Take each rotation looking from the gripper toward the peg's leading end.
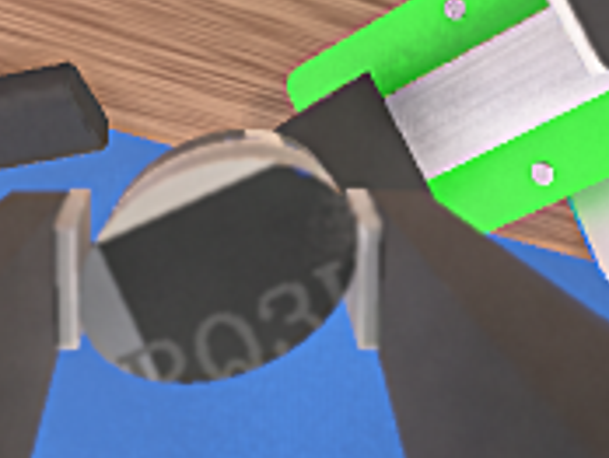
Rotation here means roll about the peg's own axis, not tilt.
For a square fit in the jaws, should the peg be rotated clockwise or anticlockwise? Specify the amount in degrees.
24 deg clockwise
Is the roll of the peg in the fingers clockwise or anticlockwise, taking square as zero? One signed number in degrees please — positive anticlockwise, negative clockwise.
24
